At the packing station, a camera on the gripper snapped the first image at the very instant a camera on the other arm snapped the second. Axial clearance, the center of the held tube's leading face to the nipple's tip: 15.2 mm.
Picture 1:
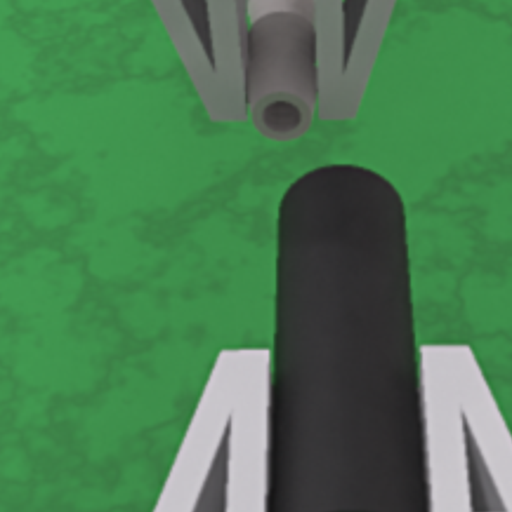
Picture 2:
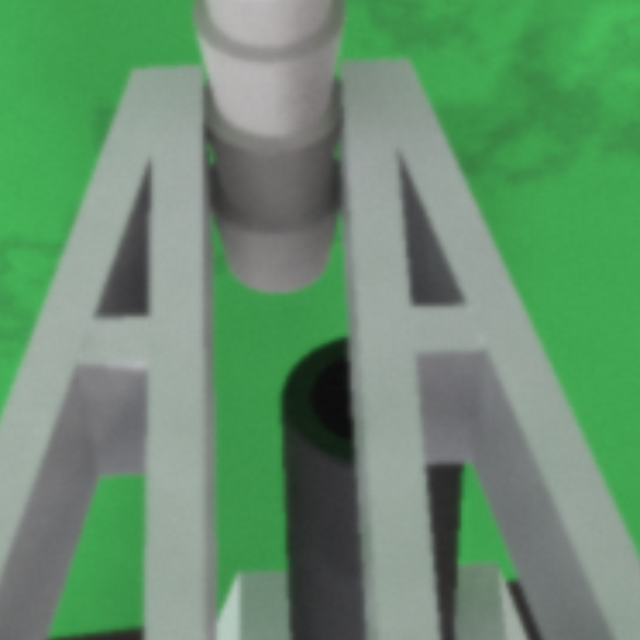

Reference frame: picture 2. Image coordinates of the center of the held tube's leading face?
(373,396)

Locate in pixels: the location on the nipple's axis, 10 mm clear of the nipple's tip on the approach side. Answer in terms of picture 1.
(280,180)

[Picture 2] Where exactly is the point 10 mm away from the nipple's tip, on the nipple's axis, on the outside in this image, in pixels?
(281,355)

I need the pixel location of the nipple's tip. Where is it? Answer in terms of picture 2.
(278,253)

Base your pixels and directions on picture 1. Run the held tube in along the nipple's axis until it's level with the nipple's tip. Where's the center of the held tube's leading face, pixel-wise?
(339,118)

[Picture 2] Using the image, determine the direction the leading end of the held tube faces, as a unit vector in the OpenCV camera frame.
[-0.02, -0.73, -0.68]

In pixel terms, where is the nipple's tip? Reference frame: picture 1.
(281,116)

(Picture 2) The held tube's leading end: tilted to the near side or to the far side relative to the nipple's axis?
far side

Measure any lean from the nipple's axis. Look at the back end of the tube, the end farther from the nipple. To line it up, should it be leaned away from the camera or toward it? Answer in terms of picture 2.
Away

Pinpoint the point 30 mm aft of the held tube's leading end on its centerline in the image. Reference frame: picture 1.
(346,433)

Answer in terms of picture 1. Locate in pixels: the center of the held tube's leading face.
(341,216)

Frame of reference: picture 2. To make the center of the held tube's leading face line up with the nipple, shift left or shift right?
left

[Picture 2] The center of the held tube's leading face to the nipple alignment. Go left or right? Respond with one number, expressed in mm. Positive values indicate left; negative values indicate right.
6.1

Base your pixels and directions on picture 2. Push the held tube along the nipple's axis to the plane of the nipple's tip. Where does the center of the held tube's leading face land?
(377,246)

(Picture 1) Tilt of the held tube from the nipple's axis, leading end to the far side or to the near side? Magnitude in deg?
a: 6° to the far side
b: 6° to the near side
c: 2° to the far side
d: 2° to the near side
a

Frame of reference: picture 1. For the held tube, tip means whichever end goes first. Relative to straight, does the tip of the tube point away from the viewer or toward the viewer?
away
